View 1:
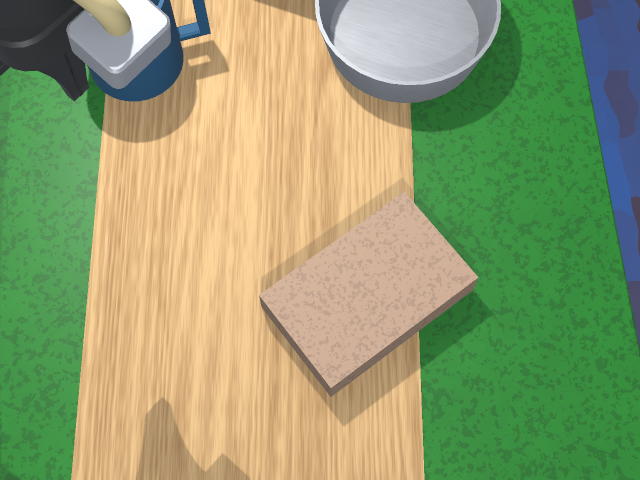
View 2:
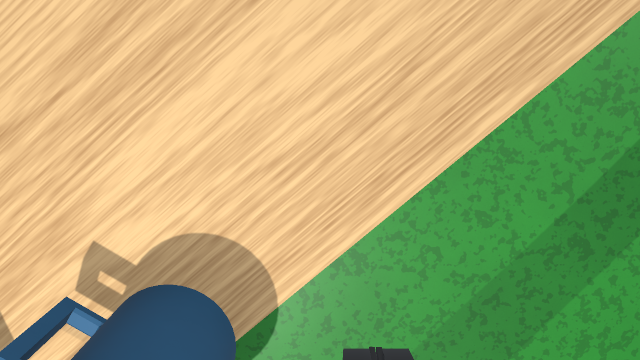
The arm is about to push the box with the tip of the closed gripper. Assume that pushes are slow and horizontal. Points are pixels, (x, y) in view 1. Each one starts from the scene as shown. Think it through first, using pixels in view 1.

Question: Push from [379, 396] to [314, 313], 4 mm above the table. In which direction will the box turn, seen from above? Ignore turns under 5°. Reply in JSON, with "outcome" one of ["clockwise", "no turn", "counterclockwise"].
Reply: Center of mass: [368, 292]
Looking along the push, its line passes 43 mm left of the center of mass.
Pushing on the left turns it clockwise.
Answer: {"outcome": "clockwise"}

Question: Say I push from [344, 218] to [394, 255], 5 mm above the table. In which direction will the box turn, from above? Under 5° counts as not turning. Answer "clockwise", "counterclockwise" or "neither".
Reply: Center of mass: [368, 292]
Looking along the push, its line passes 41 mm left of the center of mass.
Pushing on the left turns it clockwise.
Answer: clockwise
